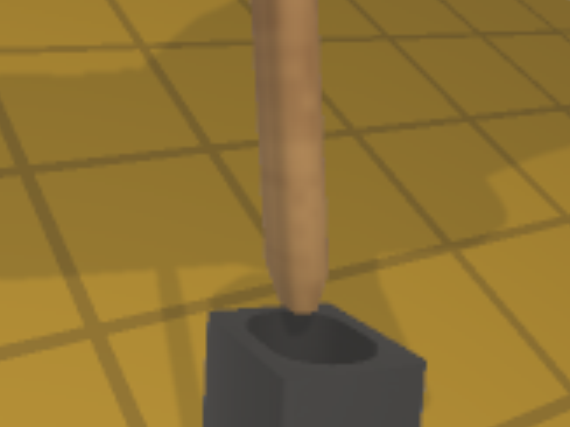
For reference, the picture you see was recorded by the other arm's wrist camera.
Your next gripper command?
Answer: Swing the grasped toothbrush handle's tail end 6 deg to the right, pivoting on its leading end. Roll it 2 deg anticlockwise, as seen from its tail end. Move the grasped toothbrush handle 5.7 mm toward the viewer. Then push it straight in.

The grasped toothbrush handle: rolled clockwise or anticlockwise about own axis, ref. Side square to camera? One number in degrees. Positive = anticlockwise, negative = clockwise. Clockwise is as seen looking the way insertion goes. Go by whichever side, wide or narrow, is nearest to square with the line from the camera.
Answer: 23

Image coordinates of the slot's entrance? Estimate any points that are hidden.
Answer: x=309, y=335

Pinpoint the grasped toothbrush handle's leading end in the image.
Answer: x=298, y=305

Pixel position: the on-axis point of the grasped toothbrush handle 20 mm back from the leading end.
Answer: x=288, y=98

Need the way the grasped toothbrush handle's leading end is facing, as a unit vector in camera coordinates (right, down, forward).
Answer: [0.05, 0.99, 0.15]

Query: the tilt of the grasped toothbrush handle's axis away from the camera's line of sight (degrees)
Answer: 72 deg

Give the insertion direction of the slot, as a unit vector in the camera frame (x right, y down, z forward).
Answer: [-0.06, 0.99, 0.12]

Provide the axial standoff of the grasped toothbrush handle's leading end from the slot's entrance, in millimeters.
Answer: 1.1 mm

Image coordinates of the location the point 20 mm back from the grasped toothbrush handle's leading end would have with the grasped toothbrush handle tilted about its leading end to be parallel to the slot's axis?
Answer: x=311, y=98

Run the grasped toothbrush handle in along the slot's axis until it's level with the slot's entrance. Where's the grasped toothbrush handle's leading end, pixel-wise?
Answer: x=297, y=315
